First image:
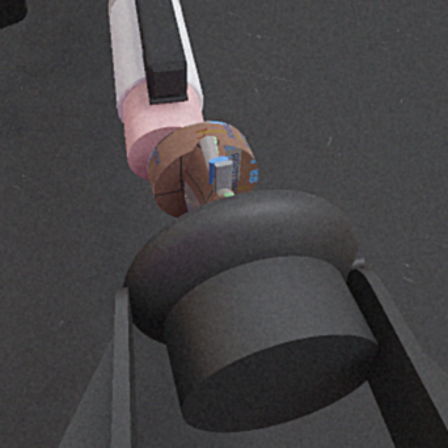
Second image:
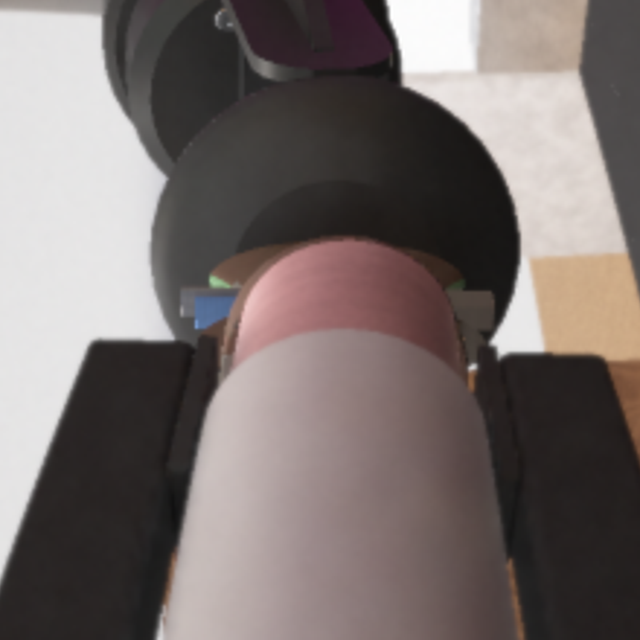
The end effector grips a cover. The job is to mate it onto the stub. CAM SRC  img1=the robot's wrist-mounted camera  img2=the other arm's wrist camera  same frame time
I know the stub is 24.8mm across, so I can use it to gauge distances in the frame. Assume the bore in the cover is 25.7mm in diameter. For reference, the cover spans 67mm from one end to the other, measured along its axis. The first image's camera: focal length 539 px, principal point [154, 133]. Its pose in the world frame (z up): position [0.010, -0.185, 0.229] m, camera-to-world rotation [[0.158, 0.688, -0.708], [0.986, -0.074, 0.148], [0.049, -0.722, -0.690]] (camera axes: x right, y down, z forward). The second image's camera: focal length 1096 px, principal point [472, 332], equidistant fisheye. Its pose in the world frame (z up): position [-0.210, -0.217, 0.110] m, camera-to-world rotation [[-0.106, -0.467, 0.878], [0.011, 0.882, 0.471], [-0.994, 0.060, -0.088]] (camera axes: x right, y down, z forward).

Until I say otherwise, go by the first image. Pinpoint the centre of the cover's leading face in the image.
[197, 160]
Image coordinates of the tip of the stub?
[169, 155]
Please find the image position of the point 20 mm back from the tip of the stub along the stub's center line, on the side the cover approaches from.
[178, 209]
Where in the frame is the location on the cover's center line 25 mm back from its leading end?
[222, 226]
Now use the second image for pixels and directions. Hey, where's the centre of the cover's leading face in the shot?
[345, 382]
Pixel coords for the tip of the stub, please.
[347, 337]
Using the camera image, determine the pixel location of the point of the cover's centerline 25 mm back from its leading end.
[338, 299]
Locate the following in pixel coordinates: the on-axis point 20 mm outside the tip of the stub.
[350, 258]
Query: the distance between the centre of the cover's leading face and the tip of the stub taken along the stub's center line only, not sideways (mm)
3.0 mm
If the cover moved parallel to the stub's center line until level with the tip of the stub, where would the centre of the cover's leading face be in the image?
[344, 396]
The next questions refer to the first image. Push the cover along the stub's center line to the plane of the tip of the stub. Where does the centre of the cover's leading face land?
[196, 152]
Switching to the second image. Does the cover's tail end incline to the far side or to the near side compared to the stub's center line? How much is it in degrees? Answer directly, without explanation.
far side, 6°
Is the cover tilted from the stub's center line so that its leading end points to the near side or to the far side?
near side
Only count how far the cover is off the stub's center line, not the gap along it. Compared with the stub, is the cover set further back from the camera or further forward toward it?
Further back
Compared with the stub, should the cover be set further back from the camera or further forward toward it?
Further forward
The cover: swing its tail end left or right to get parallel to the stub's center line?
right
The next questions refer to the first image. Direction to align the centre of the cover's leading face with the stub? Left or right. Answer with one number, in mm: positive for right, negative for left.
-8.1
